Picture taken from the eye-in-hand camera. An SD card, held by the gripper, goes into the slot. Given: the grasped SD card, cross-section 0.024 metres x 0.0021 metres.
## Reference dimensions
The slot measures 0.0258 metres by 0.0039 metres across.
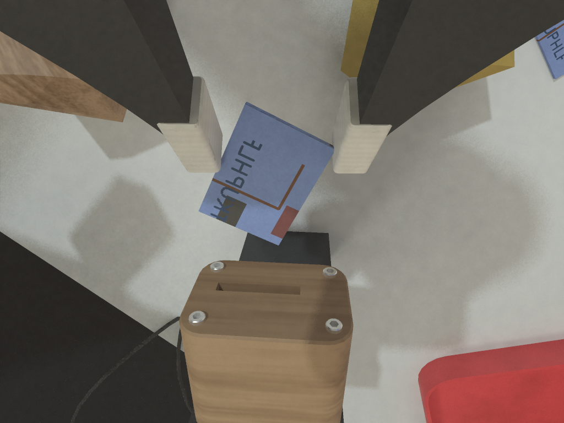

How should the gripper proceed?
Tilt the SD card's rear end 25° left and 5° to the far side, pivoting on its leading end. Roll it 2° clockwise, as seen from its rear end. Shift the SD card 5 mm right. Then slide it straight in.

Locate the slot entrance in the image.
(258, 288)

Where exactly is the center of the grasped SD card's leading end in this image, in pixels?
(239, 227)

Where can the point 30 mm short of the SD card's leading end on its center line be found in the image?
(288, 132)

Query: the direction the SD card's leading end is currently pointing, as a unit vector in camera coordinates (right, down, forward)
[-0.45, 0.77, 0.45]

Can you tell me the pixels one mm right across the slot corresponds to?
3.3

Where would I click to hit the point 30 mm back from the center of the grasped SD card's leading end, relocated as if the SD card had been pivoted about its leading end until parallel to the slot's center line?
(233, 118)

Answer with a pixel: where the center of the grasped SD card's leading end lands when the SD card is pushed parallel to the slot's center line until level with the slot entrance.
(243, 288)

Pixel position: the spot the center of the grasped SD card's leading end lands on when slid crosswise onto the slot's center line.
(256, 227)
